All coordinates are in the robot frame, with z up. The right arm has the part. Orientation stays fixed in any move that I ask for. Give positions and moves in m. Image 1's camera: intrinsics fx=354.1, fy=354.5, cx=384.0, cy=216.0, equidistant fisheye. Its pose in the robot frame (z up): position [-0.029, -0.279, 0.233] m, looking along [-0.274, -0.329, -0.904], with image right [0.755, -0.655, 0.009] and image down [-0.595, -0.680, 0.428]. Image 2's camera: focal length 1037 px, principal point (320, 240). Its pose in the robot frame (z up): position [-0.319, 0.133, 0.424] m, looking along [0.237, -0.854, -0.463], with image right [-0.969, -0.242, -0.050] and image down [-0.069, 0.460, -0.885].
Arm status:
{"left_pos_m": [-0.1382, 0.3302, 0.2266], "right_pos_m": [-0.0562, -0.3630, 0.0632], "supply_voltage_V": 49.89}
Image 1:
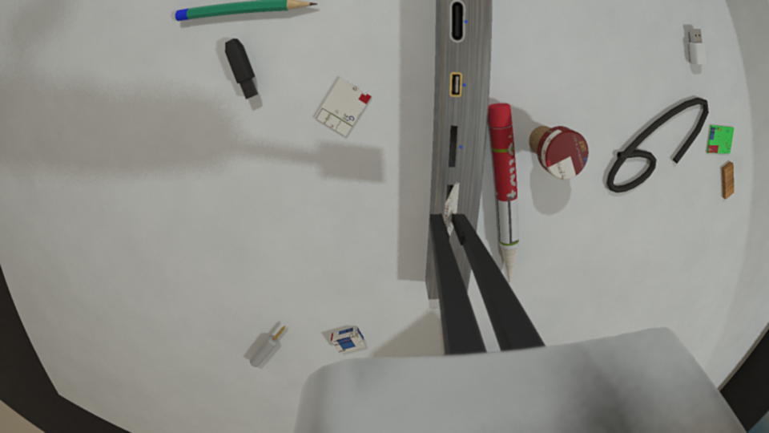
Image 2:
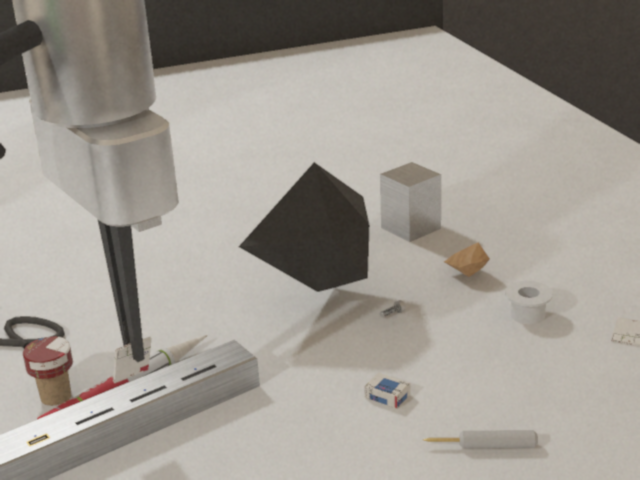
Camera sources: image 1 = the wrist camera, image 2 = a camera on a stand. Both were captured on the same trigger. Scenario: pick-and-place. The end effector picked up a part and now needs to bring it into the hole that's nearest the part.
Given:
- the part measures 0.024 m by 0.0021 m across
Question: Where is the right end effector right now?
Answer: [-0.0562, -0.3630, 0.0632]

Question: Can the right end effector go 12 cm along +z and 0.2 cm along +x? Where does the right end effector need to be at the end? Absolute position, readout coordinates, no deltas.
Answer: [-0.0542, -0.3630, 0.1832]

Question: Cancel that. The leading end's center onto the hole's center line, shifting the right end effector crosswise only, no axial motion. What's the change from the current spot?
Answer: [-0.0064, -0.0073, 0.0000]
